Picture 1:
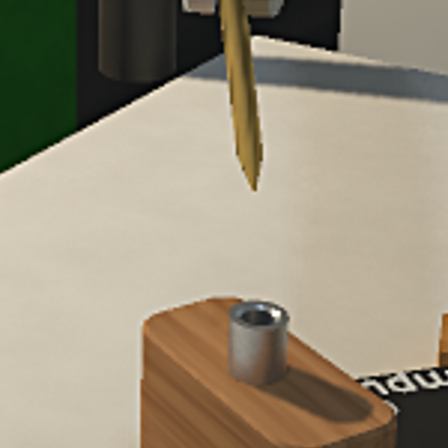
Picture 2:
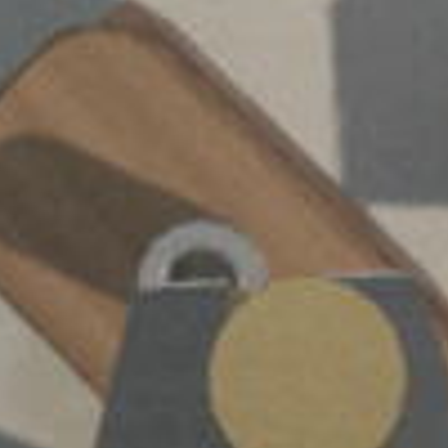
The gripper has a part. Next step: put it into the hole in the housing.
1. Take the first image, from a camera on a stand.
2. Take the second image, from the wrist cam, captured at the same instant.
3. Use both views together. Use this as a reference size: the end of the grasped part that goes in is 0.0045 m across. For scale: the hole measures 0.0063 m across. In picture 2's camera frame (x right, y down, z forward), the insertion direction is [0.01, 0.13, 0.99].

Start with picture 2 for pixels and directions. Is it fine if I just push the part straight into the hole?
Not yet. Tilt the part's back end 8° left, pivoting on its tip. Shift the part 2 mm left and 1 mm down in the image. Then slide it straight in.
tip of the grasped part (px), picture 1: (254, 190)
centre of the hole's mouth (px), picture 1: (258, 315)
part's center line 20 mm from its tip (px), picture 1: (241, 84)
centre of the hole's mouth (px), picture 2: (201, 286)
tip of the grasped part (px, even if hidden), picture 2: (210, 307)
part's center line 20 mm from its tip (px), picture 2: (242, 330)
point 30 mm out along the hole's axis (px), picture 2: (183, 325)
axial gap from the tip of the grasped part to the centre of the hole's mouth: 25 mm
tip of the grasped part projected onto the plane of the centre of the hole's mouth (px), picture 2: (220, 278)
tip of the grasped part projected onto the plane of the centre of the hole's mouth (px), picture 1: (248, 315)
